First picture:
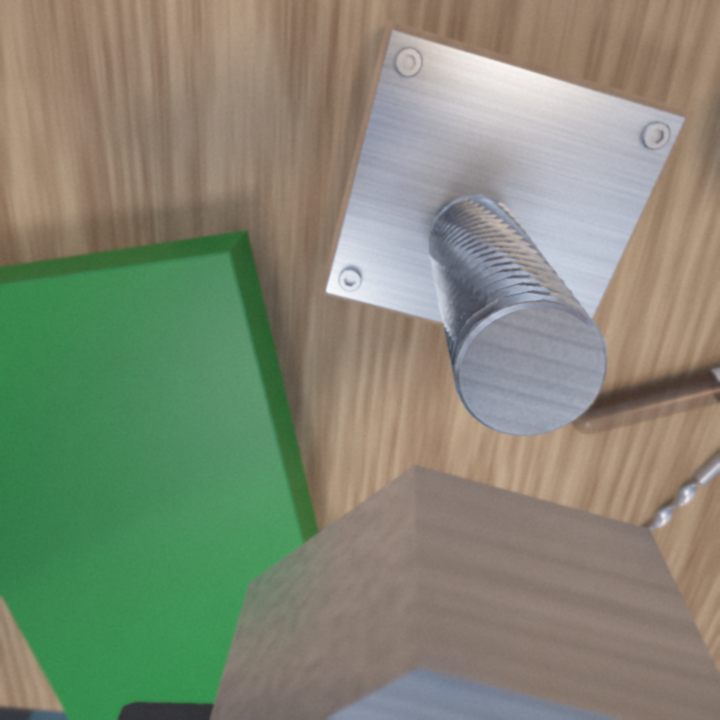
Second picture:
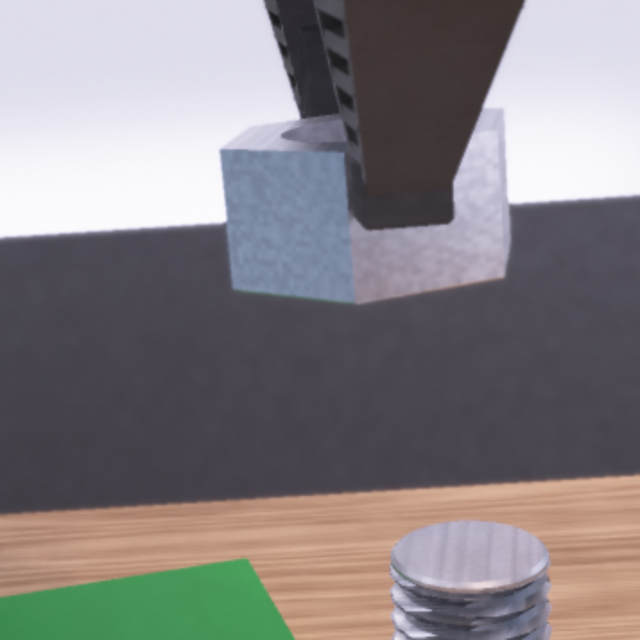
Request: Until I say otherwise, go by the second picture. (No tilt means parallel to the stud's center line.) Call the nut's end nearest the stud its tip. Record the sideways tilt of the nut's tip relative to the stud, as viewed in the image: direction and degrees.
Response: Right, 2°
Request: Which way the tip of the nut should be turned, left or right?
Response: It should be turned to the left.
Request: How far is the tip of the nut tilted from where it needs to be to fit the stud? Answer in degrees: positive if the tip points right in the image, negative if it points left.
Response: +2°
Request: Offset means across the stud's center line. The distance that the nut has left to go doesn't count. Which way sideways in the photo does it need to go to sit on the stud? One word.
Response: right
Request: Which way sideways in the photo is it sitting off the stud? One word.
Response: left
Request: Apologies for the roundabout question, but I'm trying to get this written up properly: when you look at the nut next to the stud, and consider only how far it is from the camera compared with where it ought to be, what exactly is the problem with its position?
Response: It's too far from the camera
